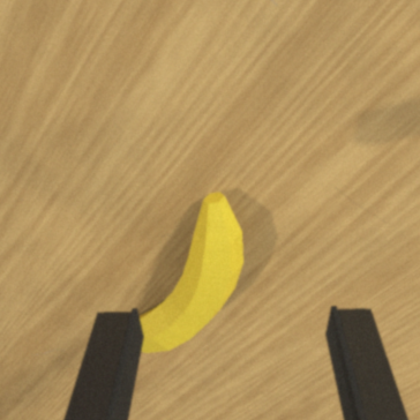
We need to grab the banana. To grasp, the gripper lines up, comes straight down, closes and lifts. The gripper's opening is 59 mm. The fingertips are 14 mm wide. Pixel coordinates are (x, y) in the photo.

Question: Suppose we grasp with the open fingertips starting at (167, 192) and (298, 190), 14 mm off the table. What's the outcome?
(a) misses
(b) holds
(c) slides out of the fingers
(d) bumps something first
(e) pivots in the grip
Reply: a
